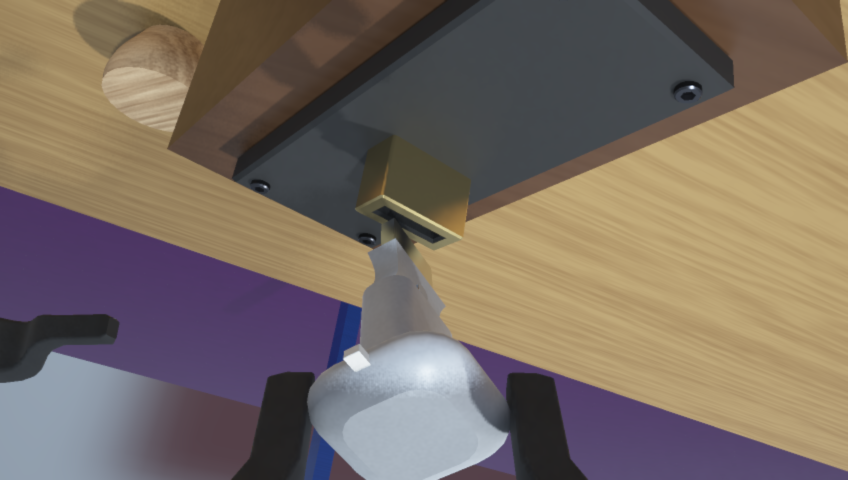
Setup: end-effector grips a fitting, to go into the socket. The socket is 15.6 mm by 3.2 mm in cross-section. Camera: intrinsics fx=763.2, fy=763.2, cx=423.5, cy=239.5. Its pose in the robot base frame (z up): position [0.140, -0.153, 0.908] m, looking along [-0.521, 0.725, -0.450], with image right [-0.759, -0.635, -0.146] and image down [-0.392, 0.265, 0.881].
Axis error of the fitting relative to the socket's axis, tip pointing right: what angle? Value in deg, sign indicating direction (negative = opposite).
-6
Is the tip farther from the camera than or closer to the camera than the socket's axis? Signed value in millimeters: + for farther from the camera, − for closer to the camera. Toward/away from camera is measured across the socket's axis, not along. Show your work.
Tip at (406, 245), socket at (409, 225)
Gap along the axis ≈ 3.9 mm
Pushed straight in, it lands at (409, 229)
Its miss has a component of 4.1 px farther from the camera
Scale that way ≈ 2.18 px/mm
Offset = 4.1 / 2.18 = 1.9 mm
Answer: 1.9
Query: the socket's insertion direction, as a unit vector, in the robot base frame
[0.00, 0.00, -1.00]
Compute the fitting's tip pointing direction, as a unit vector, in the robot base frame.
[-0.19, 0.47, -0.86]
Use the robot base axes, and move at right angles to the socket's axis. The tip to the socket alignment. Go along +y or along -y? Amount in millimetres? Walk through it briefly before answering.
Move right ≈ -0.2 mm, along [-0.83, -0.56, 0.00]
Move farther from the camera ≈ -1.9 mm, along [-0.56, 0.83, 0.00]
y: -0.2 × -0.56 + -1.9 × 0.83 = -1.5 mm
Answer: -y, 1.5 mm
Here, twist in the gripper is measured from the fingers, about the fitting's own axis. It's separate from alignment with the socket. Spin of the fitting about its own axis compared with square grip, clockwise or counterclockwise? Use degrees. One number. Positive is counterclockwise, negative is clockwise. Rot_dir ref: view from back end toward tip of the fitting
31
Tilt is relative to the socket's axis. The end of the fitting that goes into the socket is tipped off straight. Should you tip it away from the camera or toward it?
toward
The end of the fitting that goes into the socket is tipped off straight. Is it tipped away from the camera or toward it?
away
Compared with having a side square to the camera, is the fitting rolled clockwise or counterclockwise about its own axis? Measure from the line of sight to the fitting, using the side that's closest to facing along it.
counterclockwise
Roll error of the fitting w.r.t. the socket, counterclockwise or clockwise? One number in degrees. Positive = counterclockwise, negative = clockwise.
-18
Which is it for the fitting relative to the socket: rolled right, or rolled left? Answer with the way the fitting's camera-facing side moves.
right
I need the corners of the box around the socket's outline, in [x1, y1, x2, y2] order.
[375, 207, 442, 241]
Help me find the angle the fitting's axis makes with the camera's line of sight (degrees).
34°
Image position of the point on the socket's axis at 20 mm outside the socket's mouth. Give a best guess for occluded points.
(394, 312)
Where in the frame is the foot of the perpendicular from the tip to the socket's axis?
(406, 241)
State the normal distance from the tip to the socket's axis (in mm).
1.9 mm
